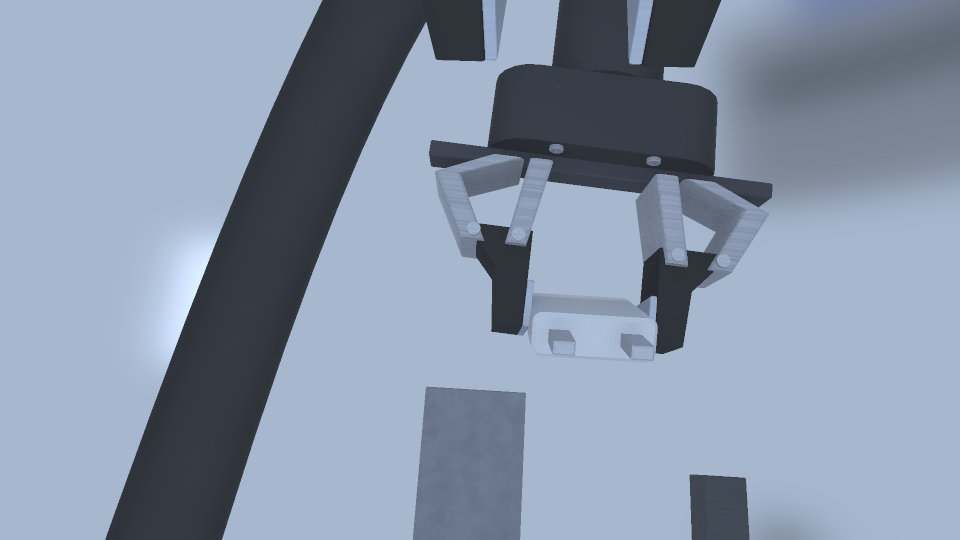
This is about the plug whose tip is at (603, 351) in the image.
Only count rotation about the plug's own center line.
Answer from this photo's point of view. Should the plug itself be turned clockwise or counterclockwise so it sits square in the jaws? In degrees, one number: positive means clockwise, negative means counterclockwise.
4
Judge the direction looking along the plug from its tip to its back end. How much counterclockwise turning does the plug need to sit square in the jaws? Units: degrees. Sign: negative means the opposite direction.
-4
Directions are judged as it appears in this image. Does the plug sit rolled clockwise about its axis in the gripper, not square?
no
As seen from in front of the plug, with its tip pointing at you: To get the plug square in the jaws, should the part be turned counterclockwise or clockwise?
clockwise
